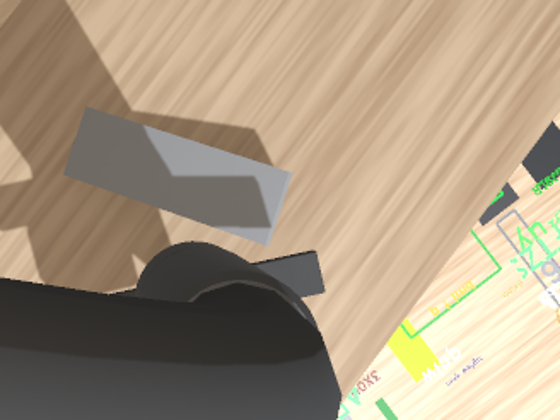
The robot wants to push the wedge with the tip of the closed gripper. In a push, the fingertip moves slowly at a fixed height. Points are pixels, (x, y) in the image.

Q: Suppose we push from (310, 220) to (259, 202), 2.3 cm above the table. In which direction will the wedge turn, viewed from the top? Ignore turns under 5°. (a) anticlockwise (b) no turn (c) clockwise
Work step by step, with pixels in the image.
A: In the image, it goes mostly left.
The center of mass is at (199, 182).
The push's line passes through the center of mass.
Pushing left, through the center of mass, slides it with almost no turn.
Answer: b
